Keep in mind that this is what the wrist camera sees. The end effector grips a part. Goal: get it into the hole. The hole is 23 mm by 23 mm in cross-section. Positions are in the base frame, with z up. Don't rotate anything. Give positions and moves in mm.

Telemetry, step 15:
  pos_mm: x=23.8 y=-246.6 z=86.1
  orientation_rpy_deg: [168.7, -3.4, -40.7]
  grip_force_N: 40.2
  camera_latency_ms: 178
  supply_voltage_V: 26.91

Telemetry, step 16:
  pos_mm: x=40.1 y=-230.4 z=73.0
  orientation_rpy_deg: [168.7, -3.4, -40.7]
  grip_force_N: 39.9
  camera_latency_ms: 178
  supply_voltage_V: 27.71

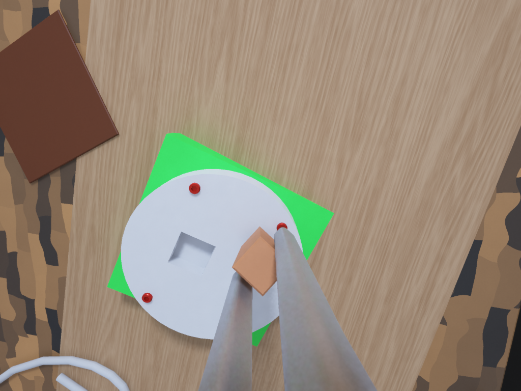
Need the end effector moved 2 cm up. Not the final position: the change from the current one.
x=0.0 y=0.0 z=20.0
